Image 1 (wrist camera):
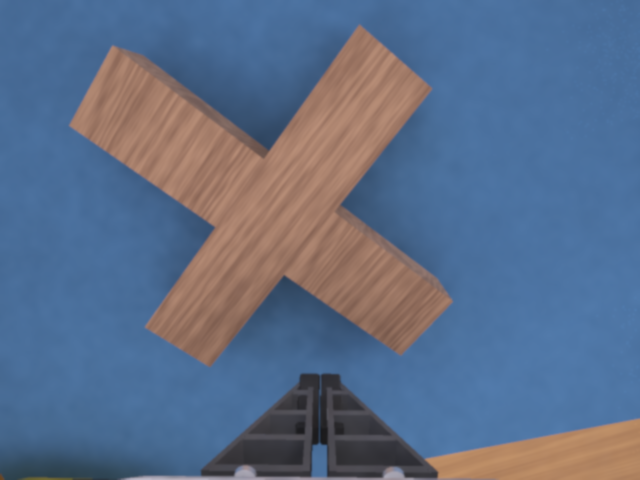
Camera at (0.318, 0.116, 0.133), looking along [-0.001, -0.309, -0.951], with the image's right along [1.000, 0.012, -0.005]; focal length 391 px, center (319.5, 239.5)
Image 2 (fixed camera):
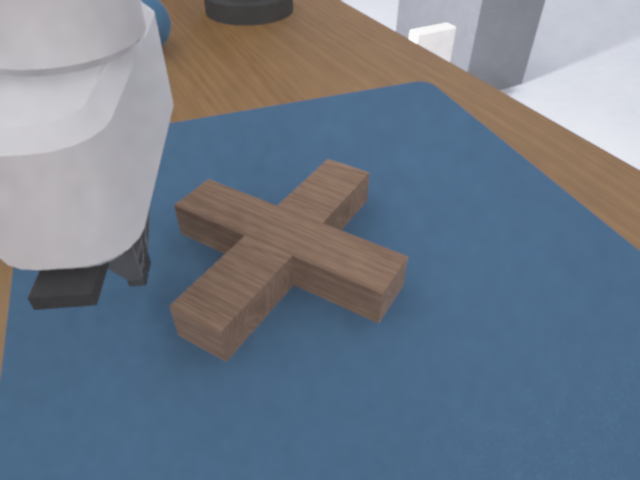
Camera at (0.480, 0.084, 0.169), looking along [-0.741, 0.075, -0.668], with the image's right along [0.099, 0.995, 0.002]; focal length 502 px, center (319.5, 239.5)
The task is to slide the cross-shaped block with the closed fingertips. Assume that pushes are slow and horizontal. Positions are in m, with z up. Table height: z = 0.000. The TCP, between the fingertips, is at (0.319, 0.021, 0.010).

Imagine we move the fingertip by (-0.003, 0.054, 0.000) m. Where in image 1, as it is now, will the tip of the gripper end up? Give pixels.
(314, 245)

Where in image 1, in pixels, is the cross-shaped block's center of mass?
(277, 212)

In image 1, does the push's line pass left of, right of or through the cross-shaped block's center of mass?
Right of it

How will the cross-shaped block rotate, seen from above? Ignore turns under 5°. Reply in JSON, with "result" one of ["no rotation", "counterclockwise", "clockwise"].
{"result": "counterclockwise"}

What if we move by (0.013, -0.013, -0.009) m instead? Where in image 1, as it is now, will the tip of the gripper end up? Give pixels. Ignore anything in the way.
(351, 394)
